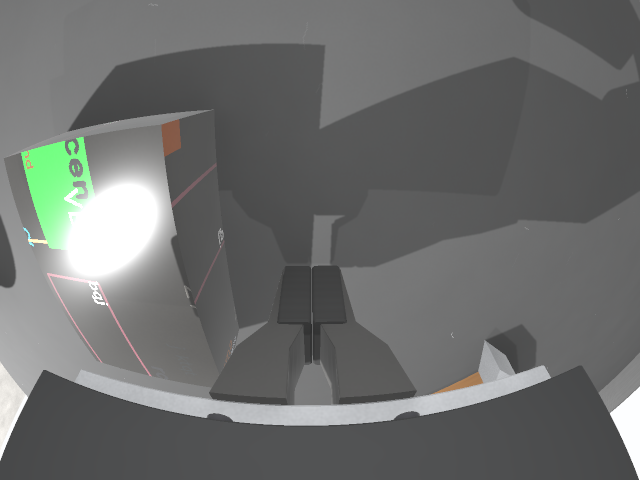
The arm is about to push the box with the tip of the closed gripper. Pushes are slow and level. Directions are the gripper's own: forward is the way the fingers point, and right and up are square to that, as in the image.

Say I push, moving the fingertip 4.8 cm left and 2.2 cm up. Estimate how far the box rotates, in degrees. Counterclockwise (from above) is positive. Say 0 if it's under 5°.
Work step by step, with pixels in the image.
The push goes from [311, 289] to [156, 231].
In the image, it goes mostly left.
The center of mass is at [128, 263].
The push's line passes above the center of mass.
Pushing left, above the center of mass, turns it counterclockwise.
Answer: 13
